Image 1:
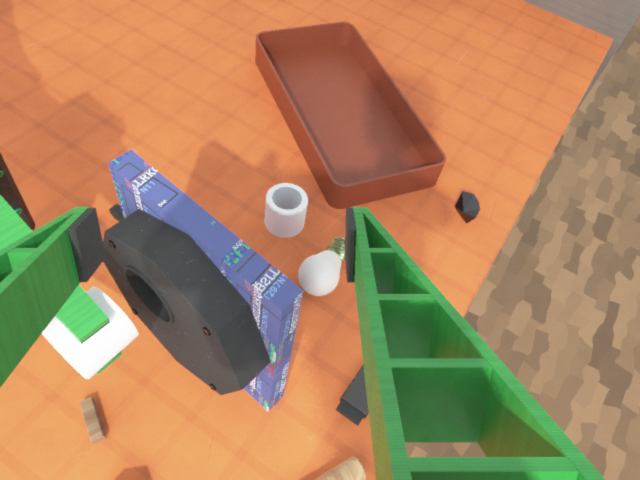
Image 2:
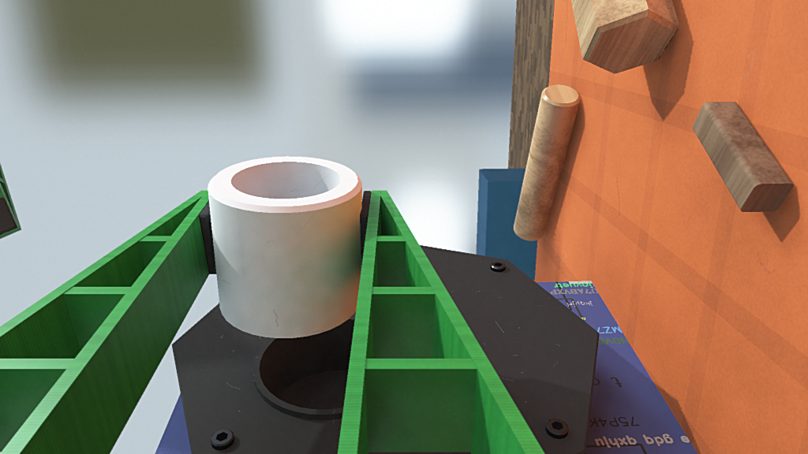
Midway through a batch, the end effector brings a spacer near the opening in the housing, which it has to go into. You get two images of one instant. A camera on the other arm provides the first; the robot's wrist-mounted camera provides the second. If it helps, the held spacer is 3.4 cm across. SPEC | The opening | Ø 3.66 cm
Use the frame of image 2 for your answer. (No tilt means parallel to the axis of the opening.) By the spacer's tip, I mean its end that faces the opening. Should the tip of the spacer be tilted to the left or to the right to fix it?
The tip should be tilted to the right.
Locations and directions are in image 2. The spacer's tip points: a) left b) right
a
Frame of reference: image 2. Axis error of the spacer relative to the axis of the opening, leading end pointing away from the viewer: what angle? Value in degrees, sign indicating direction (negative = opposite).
-1
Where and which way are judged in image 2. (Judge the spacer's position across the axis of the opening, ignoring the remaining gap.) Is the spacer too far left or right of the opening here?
left
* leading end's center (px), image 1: (115, 311)
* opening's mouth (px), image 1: (147, 296)
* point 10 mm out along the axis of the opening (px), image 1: (132, 307)
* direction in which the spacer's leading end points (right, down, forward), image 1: [0.63, -0.61, 0.48]
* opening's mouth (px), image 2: (330, 359)
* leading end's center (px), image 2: (291, 297)
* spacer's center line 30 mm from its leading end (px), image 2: (286, 184)
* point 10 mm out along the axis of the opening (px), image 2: (328, 327)
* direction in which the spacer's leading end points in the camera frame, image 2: [-0.04, 0.91, 0.42]
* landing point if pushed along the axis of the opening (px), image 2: (297, 359)
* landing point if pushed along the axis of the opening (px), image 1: (145, 288)
